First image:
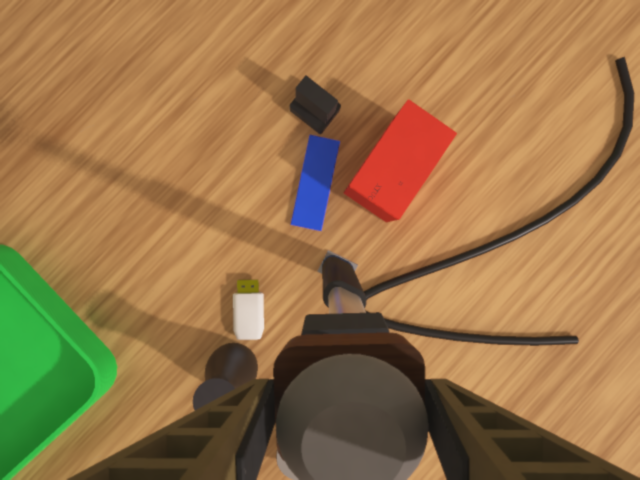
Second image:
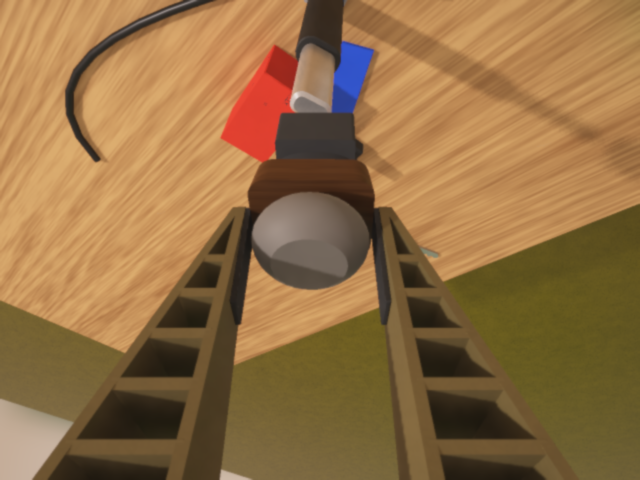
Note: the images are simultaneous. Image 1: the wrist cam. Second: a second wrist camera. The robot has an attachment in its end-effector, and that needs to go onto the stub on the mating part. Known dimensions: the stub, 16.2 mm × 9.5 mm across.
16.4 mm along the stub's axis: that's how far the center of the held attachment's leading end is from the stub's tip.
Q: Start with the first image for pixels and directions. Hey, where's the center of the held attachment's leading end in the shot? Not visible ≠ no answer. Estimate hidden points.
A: (344, 341)
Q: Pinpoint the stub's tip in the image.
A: (351, 331)
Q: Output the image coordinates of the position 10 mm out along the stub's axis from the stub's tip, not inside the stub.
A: (353, 340)
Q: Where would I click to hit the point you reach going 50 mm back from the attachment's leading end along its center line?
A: (350, 414)
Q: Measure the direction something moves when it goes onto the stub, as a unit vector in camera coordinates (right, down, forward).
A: [0.00, -0.10, 0.99]
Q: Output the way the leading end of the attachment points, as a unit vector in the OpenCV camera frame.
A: [0.03, -0.10, 0.99]
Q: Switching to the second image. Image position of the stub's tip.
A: (310, 109)
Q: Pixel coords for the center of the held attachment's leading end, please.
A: (317, 136)
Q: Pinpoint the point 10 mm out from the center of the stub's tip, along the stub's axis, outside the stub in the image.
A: (308, 122)
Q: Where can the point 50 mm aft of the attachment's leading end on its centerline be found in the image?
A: (311, 230)
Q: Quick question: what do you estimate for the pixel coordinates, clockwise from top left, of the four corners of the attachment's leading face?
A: (279, 111), (354, 112), (352, 159), (283, 158)
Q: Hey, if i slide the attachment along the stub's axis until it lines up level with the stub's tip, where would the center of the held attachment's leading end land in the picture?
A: (319, 114)
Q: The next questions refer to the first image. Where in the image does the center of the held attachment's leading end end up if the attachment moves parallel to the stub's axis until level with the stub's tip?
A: (342, 326)
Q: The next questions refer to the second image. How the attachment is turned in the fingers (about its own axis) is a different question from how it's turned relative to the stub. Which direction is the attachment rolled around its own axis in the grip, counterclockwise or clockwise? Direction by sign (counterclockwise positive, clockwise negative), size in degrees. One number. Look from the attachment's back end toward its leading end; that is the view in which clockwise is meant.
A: 1
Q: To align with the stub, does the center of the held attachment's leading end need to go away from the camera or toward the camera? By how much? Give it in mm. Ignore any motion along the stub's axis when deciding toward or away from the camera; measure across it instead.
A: toward, 1 mm
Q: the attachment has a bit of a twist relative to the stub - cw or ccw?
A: ccw
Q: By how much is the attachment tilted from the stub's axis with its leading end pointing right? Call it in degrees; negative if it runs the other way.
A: -1
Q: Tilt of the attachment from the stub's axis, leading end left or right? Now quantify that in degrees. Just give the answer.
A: left, 1°
